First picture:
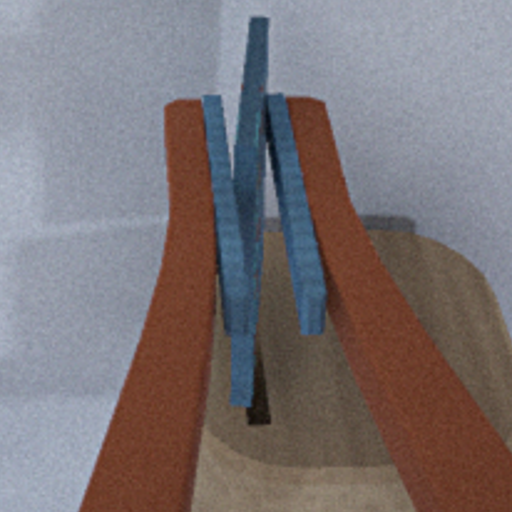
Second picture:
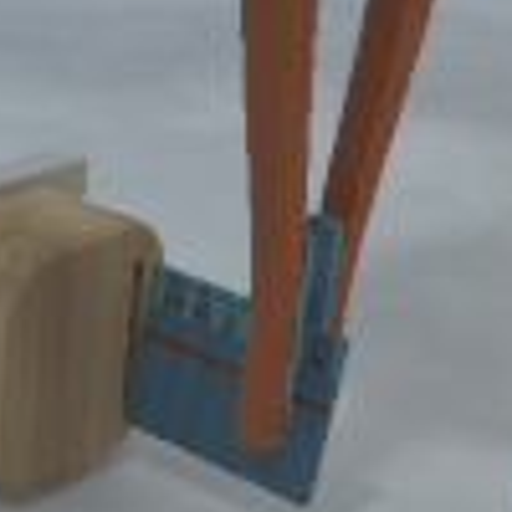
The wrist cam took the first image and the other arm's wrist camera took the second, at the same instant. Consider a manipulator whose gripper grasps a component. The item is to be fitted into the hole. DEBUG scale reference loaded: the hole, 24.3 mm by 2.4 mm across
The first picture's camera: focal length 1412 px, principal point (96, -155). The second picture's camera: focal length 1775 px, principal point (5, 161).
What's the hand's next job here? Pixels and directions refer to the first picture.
Roll the component 9 degrees anticlockwise, as seen from its tail end. Then push it straight in.

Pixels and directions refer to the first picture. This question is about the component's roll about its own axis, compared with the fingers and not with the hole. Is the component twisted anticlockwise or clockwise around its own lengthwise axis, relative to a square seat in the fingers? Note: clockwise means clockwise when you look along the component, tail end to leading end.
clockwise
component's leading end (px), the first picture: (248, 325)
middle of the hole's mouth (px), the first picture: (248, 337)
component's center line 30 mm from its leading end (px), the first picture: (252, 92)
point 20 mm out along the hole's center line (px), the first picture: (251, 191)
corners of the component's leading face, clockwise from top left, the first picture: (245, 253), (263, 254), (250, 408), (230, 406)
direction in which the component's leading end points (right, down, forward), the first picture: [0.03, 0.92, 0.39]
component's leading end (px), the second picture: (141, 342)
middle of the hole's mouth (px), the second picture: (132, 338)
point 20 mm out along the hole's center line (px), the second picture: (244, 383)
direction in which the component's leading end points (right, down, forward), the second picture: [-0.73, -0.28, 0.63]
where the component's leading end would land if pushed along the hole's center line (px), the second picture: (132, 338)
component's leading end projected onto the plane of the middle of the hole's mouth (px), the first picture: (247, 336)
